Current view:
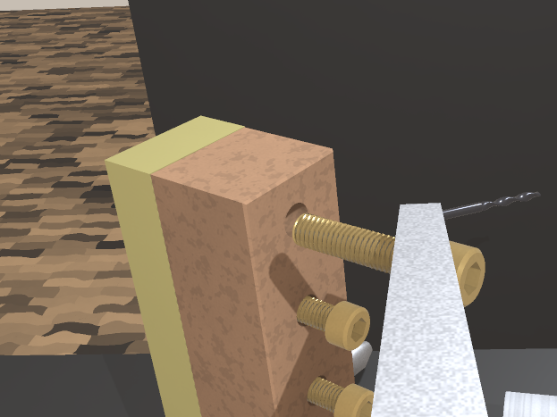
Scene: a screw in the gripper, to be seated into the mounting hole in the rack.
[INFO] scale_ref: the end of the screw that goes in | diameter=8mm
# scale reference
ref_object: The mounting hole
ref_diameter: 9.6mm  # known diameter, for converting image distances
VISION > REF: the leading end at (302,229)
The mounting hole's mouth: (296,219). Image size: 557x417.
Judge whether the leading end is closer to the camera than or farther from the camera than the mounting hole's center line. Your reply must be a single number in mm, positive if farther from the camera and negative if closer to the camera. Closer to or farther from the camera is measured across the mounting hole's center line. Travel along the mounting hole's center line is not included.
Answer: -24

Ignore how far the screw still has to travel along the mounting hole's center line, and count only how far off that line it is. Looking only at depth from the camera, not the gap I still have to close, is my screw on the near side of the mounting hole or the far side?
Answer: It's on the near side.

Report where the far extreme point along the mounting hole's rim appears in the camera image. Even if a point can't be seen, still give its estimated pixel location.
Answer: (306,223)

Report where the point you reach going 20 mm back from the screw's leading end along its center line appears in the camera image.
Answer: (373,249)

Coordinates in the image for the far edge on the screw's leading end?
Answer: (312,232)

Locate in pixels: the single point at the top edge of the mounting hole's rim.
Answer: (301,203)

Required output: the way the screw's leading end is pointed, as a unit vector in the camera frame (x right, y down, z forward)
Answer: [-0.83, -0.19, 0.52]

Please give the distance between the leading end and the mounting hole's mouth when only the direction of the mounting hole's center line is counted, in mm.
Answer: 21

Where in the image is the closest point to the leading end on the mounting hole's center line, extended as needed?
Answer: (358,239)

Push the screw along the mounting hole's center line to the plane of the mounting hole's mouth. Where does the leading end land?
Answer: (236,208)

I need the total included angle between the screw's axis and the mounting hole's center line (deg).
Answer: 1
